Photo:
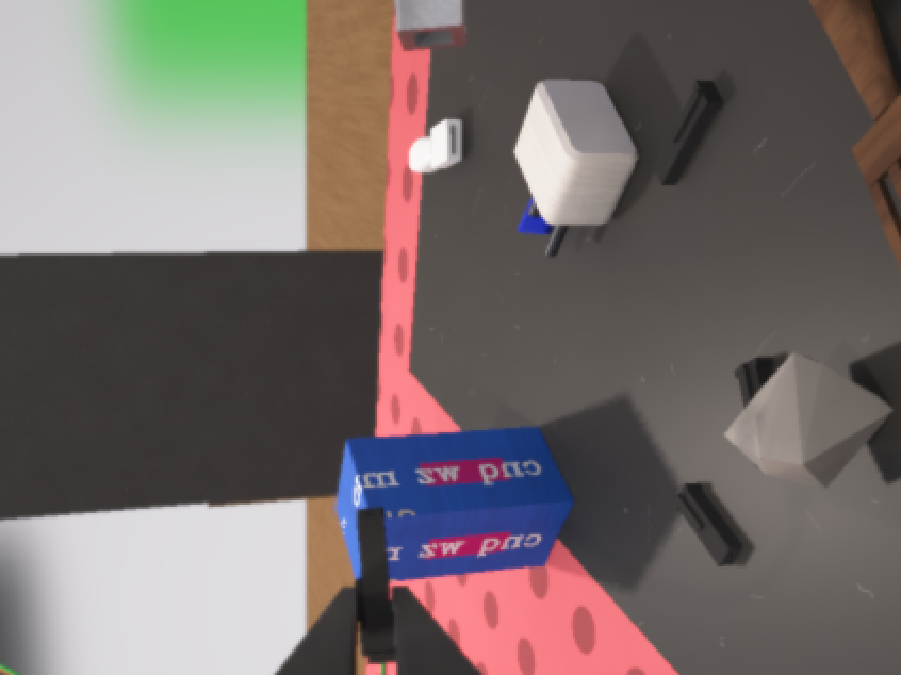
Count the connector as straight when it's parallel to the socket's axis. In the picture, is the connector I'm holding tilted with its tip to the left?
Yes
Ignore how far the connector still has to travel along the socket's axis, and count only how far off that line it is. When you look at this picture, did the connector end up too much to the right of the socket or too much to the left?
left
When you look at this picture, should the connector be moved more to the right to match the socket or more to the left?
right
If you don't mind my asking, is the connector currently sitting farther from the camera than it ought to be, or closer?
farther
